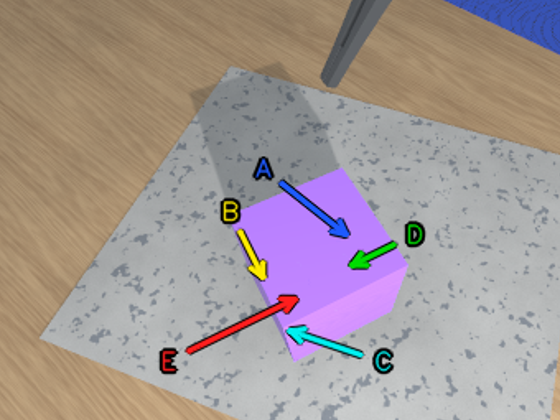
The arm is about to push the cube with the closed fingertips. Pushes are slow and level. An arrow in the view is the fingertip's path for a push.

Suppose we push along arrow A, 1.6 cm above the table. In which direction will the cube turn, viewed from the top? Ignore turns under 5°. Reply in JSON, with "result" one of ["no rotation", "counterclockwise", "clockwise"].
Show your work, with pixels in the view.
The push goes from (281, 183) to (345, 234).
In the view, it goes mostly right.
The center of mass is at (317, 268). Projected to the push's height, it's at (318, 279).
The push's line passes above the center of mass.
Pushing right, above the center of mass, turns it clockwise.
Answer: {"result": "clockwise"}
